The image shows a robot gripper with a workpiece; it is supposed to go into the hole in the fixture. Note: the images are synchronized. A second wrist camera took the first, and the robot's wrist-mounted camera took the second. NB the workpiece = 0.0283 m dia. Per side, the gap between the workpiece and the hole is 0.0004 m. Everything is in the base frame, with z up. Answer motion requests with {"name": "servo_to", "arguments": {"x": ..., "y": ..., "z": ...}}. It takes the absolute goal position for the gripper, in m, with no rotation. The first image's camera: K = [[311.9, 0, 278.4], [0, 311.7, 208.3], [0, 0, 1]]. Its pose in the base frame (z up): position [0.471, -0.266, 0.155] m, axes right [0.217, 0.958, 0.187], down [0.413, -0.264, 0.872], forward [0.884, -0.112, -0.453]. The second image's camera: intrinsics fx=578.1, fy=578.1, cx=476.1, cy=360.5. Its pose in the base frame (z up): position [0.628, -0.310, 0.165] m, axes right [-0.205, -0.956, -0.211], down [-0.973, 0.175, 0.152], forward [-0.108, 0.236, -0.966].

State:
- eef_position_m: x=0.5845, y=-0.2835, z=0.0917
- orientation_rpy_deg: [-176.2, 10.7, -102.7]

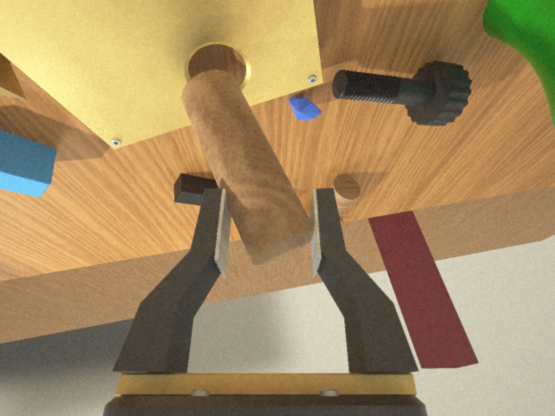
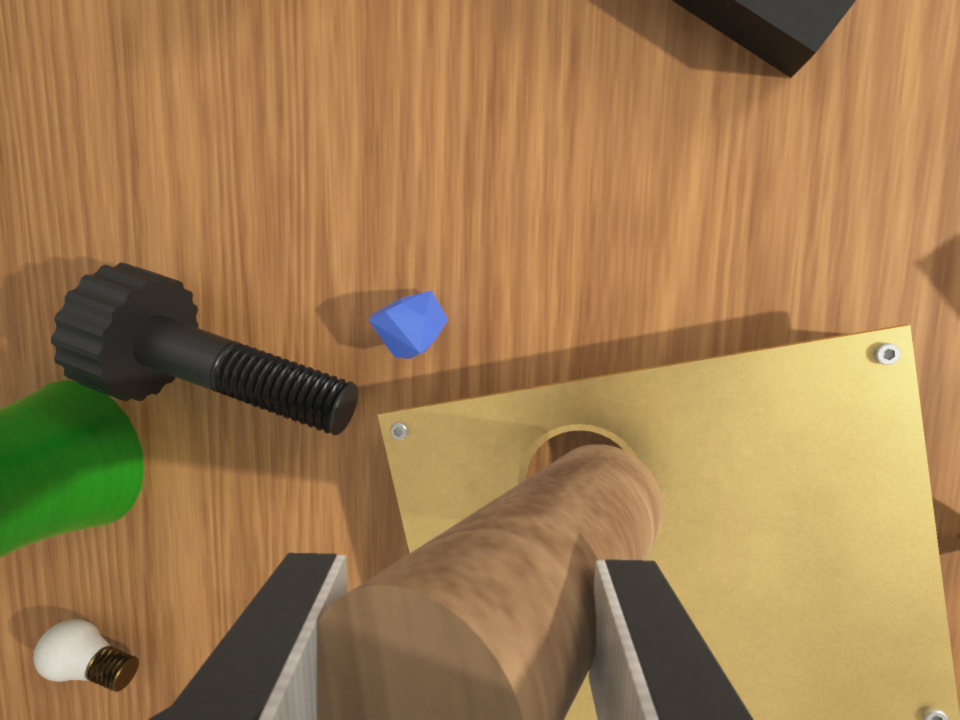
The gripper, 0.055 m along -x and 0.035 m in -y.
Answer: {"name": "servo_to", "arguments": {"x": 0.5295, "y": -0.3185, "z": 0.0917}}

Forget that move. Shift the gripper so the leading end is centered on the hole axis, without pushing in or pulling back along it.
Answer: {"name": "servo_to", "arguments": {"x": 0.5846, "y": -0.2780, "z": 0.0917}}

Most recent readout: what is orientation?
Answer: [-176.2, 10.7, -102.7]
